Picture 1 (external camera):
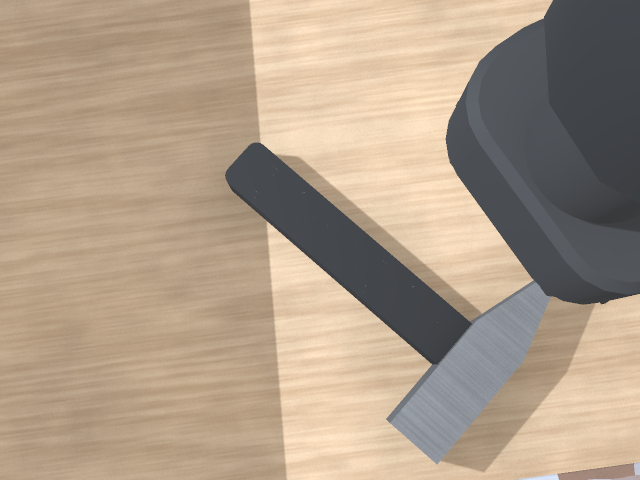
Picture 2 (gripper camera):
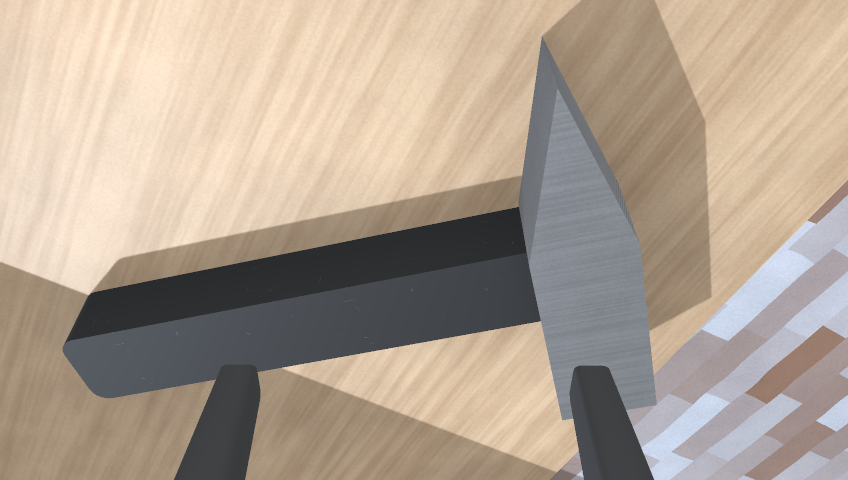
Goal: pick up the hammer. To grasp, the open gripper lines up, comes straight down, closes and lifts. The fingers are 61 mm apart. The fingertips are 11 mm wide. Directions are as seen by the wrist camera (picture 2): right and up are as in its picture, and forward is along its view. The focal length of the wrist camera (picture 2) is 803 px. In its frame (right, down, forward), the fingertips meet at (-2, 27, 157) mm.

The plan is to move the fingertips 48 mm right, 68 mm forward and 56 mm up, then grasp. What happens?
It swings in the fingers, since they grip too far from its center of mass.

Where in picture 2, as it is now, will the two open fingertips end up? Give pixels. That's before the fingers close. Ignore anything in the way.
(480, 138) and (697, 140)

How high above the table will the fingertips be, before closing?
10 mm
